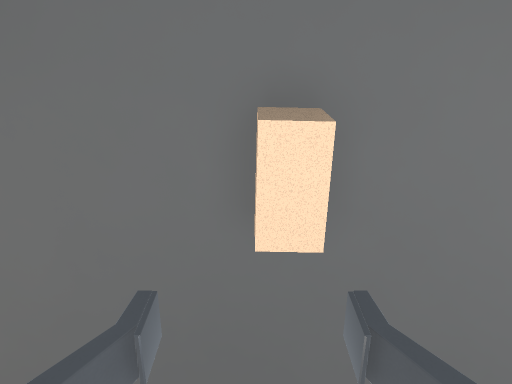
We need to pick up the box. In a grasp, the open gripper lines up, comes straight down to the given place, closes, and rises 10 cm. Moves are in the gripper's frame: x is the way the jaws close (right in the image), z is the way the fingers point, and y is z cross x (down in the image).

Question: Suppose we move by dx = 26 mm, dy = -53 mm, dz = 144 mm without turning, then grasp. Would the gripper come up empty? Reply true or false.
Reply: false

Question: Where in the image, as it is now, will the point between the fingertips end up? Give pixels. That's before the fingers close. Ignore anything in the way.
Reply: (292, 105)
